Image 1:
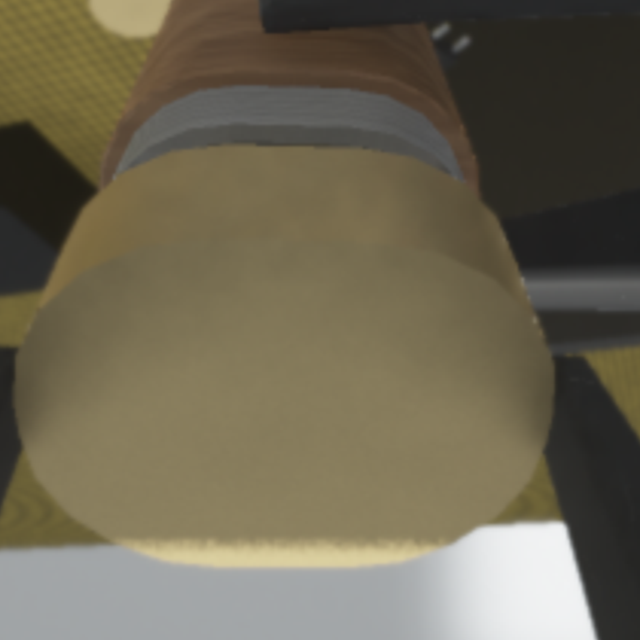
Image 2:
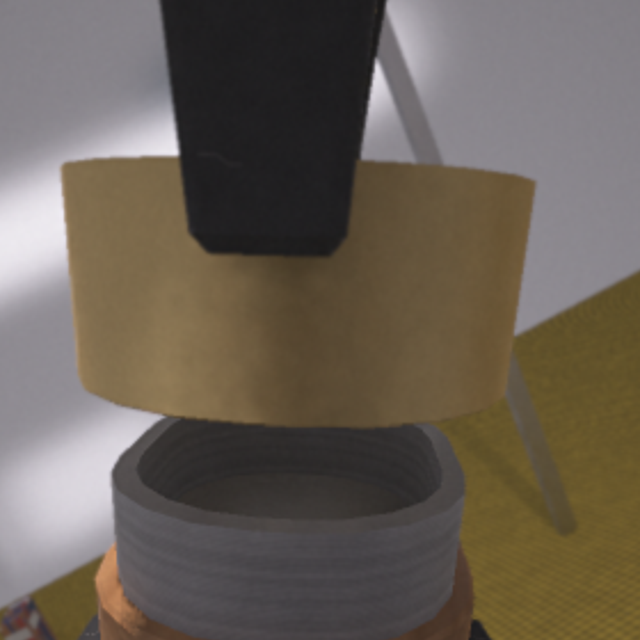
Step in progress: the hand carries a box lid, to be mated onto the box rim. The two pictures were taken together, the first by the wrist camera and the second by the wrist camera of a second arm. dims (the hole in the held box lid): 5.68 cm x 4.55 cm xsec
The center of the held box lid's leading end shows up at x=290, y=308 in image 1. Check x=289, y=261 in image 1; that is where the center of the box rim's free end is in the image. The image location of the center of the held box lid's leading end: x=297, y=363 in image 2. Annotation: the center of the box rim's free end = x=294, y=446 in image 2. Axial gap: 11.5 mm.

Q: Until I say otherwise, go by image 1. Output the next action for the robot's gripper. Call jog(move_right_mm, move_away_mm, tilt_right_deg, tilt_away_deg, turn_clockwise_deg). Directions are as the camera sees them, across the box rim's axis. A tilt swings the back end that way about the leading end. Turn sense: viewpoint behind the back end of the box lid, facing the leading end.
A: jog(-0.3, 0.1, 0, 0, 0)
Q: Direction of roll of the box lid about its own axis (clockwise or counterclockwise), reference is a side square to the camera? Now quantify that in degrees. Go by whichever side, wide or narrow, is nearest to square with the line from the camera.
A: 0°
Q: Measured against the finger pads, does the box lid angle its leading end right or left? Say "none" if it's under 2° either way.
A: none
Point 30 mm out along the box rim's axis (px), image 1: x=285, y=406
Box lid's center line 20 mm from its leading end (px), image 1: x=287, y=415
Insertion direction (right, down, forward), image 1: [-0.03, -0.48, 0.88]
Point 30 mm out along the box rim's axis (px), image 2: x=302, y=209
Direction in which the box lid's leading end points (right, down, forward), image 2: [-0.03, 0.93, 0.35]
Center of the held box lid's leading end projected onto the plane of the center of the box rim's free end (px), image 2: x=294, y=447
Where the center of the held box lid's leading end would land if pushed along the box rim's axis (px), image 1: x=291, y=260
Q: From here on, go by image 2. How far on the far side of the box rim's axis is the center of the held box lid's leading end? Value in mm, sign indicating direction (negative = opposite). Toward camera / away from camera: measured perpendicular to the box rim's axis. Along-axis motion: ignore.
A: -0.3
